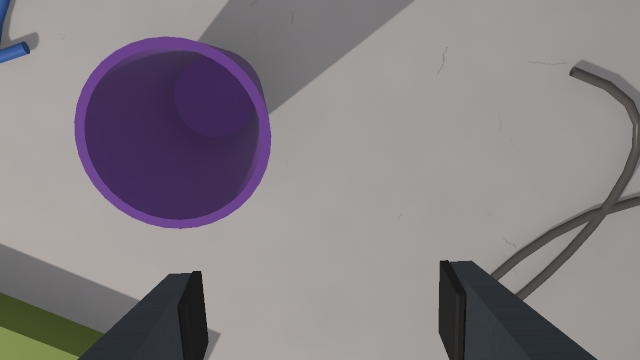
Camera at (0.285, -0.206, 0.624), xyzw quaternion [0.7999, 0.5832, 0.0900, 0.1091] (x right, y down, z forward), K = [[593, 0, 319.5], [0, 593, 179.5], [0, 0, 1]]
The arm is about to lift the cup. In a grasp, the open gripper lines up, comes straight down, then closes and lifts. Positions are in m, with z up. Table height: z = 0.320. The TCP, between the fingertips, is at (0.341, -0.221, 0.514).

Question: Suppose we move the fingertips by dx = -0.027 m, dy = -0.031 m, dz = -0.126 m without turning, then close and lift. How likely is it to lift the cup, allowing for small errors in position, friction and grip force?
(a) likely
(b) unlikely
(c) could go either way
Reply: a

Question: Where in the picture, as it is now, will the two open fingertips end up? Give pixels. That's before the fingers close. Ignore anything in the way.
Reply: (162, 117) and (281, 112)

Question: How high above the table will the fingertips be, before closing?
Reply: 0.067 m

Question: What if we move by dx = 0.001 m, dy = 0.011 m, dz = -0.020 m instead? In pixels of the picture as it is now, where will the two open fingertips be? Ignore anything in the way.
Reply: (264, 256) and (466, 248)

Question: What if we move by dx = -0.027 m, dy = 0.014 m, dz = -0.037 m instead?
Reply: (245, 127) and (435, 119)
